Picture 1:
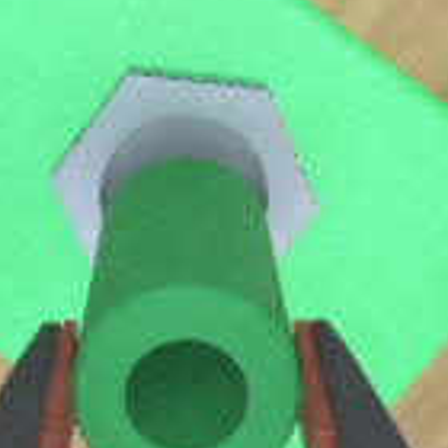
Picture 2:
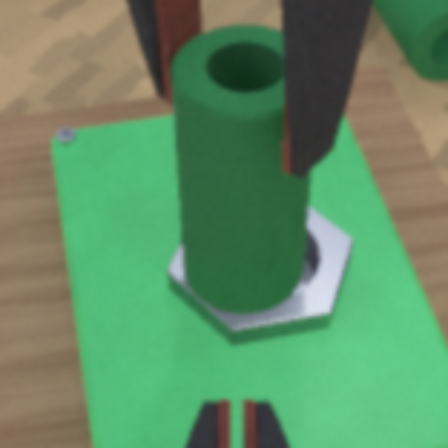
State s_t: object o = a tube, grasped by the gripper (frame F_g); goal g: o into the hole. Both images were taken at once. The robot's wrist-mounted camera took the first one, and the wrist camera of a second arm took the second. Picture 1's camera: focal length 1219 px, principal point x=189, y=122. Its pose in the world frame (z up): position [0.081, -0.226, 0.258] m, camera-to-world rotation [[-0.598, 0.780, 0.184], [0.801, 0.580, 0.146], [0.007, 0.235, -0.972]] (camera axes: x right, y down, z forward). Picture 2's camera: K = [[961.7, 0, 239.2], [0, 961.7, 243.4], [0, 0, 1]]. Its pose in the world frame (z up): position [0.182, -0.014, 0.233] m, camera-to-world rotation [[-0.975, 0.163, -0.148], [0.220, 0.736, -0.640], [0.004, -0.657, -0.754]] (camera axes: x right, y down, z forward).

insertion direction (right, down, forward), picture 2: [0.00, 0.66, 0.75]
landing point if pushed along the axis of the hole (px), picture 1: x=184, y=234
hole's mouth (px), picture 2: x=261, y=254
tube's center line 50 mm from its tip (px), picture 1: x=185, y=343
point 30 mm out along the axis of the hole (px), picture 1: x=184, y=247
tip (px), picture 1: x=184, y=238
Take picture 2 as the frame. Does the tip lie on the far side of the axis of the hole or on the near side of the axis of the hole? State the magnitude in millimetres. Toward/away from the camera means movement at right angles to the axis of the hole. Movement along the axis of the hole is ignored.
near side, 6.3 mm
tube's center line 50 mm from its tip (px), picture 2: x=244, y=130
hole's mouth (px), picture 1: x=184, y=195
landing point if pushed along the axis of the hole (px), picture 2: x=243, y=271
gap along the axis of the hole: 2.2 mm
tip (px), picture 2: x=243, y=266
